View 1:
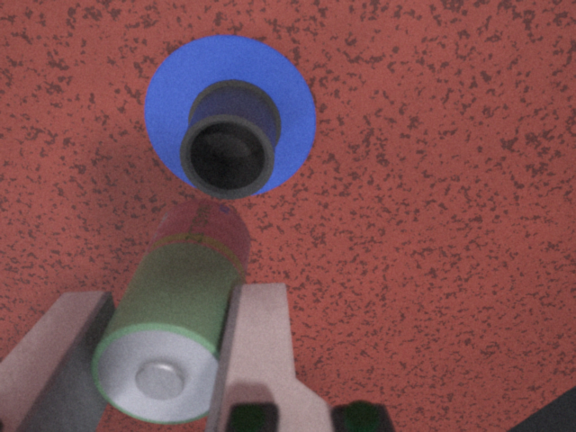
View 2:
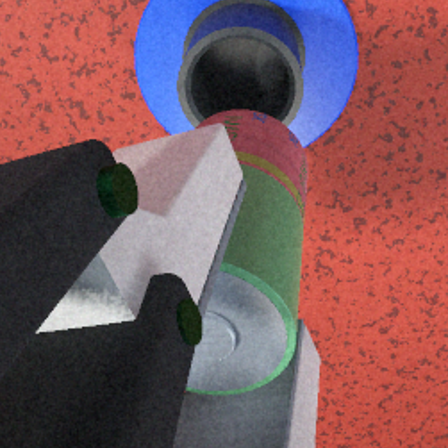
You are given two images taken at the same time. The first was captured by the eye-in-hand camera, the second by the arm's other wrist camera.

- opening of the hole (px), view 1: (227, 159)
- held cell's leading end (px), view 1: (204, 240)
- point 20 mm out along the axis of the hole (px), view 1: (220, 188)
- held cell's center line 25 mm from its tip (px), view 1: (186, 295)
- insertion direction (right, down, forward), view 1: [0.00, -0.56, 0.83]
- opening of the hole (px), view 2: (240, 88)
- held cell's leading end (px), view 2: (244, 168)
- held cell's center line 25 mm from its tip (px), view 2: (227, 236)
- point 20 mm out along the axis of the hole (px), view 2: (237, 116)
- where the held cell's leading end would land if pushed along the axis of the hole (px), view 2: (249, 92)
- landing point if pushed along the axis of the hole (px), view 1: (222, 164)

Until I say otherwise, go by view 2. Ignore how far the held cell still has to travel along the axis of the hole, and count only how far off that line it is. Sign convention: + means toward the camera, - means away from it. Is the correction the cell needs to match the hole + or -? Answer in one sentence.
The correction is +.

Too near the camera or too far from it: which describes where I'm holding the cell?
Too far from it.

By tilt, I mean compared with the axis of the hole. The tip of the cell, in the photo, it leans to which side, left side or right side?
right

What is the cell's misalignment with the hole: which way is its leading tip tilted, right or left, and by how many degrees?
Right, 5 degrees

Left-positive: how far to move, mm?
2.5 mm

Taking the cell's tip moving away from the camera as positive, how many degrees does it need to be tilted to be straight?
2°

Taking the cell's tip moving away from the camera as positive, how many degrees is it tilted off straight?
-2°

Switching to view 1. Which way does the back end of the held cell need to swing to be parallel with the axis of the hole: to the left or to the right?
right

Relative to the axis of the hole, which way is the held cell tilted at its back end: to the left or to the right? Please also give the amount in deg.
2 degrees left

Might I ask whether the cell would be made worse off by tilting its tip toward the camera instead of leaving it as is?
No

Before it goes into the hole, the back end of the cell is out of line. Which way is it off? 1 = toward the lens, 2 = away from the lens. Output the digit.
1
